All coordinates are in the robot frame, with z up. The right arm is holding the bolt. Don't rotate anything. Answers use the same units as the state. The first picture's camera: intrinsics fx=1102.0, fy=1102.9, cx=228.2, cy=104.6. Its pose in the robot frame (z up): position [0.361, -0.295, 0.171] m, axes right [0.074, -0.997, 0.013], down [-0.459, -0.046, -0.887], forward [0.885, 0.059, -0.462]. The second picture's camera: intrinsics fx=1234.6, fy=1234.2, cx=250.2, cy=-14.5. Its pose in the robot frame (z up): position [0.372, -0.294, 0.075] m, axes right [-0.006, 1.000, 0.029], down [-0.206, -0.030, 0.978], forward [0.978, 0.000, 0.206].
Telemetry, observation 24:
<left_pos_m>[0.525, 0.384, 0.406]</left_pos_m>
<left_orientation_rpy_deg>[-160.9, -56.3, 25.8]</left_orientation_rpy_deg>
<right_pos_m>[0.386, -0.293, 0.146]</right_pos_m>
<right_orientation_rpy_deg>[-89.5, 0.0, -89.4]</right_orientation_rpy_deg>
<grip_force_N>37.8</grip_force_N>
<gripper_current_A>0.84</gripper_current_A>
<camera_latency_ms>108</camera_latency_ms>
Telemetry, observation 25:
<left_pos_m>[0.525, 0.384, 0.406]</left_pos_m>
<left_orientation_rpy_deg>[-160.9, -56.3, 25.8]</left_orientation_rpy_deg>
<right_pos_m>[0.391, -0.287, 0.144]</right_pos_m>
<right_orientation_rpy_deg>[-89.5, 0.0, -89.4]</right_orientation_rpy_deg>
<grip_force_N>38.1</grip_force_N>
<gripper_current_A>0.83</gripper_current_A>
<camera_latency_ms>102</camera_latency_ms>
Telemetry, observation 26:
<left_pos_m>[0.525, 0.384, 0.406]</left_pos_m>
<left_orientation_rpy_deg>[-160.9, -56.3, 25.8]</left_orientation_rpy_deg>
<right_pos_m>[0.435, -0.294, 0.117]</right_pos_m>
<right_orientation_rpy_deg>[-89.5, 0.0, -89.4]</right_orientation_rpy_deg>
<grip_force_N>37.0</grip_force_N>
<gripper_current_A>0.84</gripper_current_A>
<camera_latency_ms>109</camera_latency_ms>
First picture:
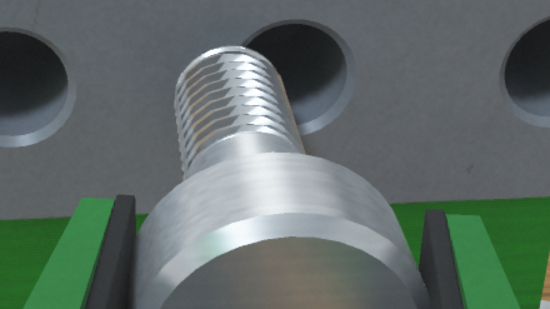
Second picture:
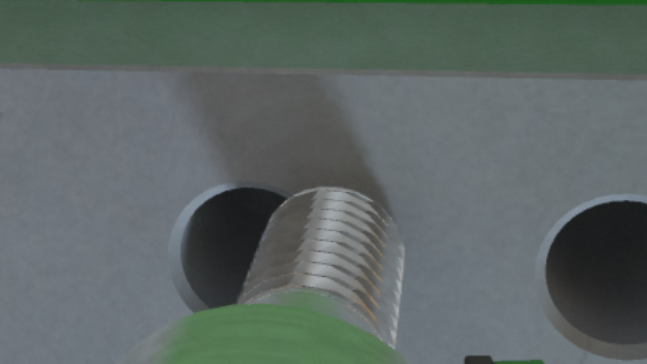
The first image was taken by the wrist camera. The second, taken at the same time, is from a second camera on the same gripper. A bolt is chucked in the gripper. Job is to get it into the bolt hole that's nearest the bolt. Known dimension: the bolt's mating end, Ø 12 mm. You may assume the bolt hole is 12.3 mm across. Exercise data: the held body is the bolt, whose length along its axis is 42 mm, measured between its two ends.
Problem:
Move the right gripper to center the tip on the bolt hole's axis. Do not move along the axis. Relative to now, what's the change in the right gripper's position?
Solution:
[0.001, -0.007, 0.001]
